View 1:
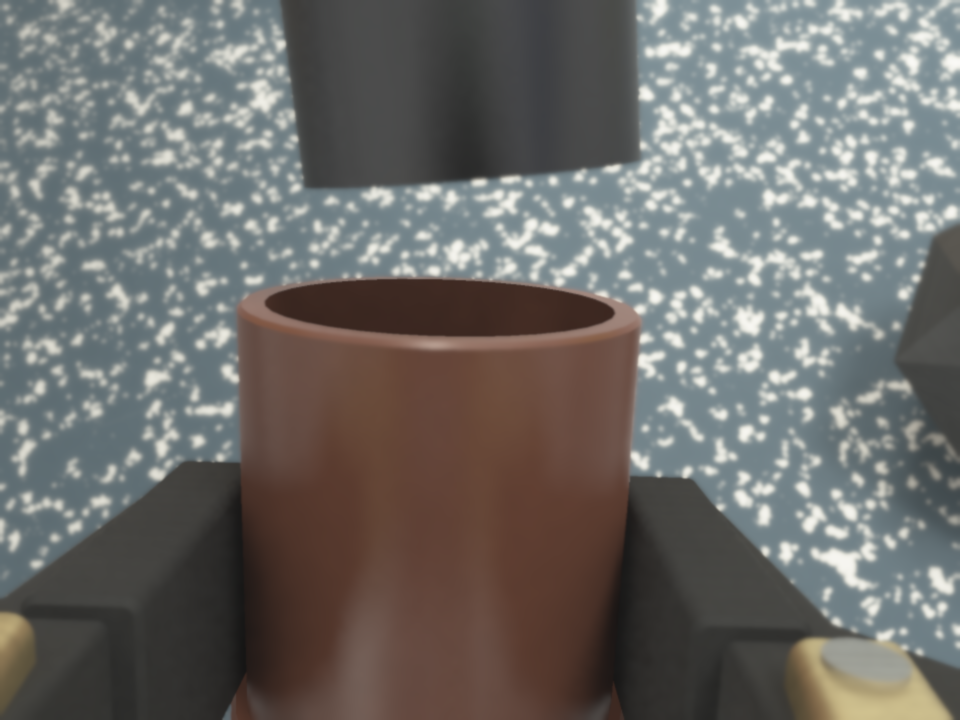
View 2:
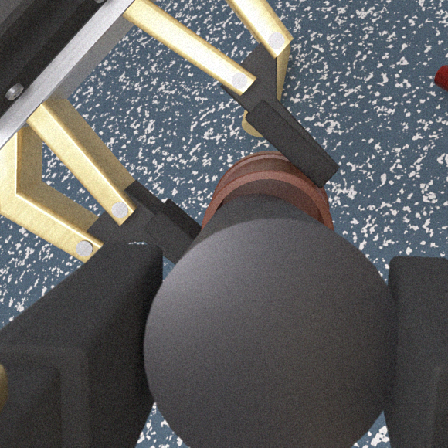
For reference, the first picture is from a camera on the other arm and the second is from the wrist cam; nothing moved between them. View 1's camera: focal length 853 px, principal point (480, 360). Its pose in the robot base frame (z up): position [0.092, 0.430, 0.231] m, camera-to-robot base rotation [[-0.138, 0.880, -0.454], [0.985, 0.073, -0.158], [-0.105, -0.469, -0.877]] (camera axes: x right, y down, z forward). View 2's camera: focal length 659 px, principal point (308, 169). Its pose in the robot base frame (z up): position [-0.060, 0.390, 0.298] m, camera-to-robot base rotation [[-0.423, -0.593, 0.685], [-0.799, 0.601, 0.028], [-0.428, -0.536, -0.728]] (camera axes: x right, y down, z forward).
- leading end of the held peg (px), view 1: (472, 172)
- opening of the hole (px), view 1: (441, 302)
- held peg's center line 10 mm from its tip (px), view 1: (462, 47)
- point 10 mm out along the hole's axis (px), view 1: (444, 187)
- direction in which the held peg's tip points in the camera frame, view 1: [0.08, 0.96, 0.26]
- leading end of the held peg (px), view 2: (258, 250)
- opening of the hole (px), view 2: (267, 236)
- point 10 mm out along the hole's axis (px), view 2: (267, 244)
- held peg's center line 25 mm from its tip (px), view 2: (260, 264)
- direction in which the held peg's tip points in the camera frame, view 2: [-0.10, 0.00, 1.00]
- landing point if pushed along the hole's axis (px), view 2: (259, 240)
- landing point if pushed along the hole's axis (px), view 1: (467, 304)
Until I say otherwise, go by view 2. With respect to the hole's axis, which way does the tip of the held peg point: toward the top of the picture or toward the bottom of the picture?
down
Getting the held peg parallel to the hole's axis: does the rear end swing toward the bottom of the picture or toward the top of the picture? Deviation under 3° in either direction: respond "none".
down
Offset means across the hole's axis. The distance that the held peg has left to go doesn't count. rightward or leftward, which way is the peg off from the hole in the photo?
leftward
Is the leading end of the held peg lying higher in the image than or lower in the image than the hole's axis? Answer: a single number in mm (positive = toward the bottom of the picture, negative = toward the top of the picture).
1
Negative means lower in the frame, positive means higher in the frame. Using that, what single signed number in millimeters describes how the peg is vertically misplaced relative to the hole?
-1 mm
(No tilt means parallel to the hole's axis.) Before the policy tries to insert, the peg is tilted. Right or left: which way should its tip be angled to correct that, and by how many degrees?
Right, 3 degrees
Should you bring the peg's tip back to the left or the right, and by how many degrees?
The right, 3°
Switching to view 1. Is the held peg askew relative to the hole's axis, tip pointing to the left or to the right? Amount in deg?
7° right
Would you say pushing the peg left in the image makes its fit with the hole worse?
No
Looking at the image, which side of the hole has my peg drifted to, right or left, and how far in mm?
Right, 2 mm
